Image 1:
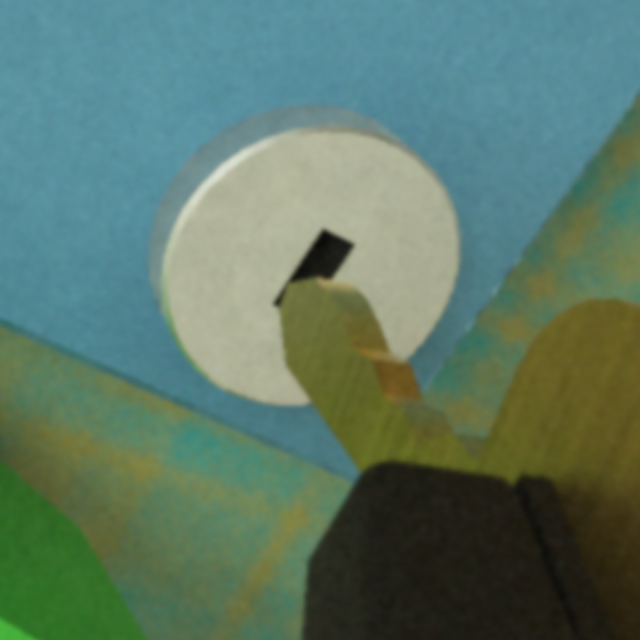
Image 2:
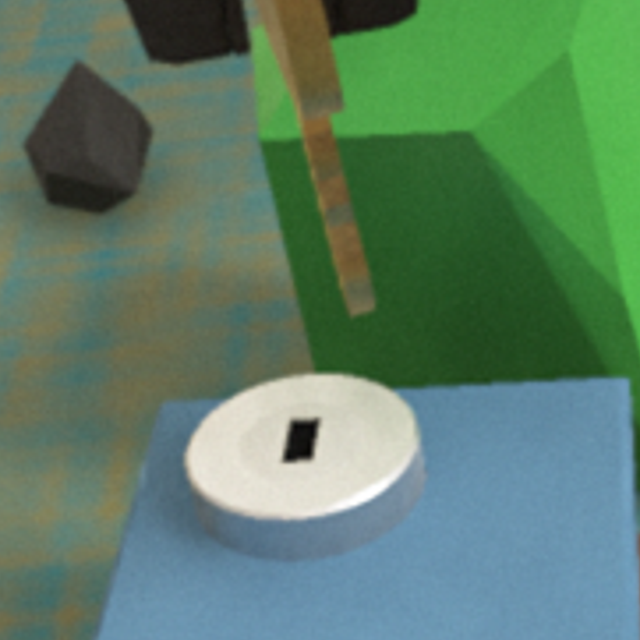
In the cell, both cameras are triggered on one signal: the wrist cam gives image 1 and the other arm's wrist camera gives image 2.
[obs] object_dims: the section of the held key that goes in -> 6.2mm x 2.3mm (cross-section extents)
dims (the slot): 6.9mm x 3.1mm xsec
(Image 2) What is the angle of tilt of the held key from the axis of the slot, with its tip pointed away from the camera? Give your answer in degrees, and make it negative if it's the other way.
-1

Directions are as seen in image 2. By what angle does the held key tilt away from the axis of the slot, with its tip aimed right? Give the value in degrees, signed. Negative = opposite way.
4

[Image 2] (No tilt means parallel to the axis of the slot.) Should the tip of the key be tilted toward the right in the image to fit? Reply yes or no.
no

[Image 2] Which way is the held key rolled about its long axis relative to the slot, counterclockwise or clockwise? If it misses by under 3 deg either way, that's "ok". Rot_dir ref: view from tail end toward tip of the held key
Counterclockwise

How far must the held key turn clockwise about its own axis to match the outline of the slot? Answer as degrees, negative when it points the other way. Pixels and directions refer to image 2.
17

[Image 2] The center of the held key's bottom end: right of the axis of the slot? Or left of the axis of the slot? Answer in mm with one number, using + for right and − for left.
7.5

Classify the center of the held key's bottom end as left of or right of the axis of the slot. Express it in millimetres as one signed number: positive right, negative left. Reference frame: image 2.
7.5

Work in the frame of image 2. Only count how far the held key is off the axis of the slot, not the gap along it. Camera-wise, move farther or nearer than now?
Farther

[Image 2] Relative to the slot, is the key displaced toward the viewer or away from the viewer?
Toward the viewer

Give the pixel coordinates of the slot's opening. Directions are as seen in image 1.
(313, 274)

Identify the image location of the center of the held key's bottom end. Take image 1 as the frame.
(300, 299)

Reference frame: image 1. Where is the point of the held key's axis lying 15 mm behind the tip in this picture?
(404, 430)

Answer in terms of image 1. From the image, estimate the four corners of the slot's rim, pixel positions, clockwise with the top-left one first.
(322, 226), (356, 244), (304, 320), (271, 304)

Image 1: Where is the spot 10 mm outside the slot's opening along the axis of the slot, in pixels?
(357, 333)

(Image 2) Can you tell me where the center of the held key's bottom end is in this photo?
(361, 307)

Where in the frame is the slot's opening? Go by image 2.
(301, 440)

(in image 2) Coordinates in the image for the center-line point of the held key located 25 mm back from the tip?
(297, 52)

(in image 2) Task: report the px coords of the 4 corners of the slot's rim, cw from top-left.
(289, 419), (321, 418), (313, 461), (281, 463)

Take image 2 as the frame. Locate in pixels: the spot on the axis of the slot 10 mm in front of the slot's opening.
(285, 354)

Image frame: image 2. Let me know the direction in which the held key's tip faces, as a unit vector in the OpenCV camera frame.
[0.21, 0.78, 0.59]

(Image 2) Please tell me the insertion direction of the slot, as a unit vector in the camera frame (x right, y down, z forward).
[0.13, 0.78, 0.61]

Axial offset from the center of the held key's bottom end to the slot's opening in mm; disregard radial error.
15.8 mm

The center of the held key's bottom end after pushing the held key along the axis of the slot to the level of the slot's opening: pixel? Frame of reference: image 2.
(382, 448)

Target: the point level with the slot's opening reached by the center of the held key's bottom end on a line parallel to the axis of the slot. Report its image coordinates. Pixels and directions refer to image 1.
(236, 207)
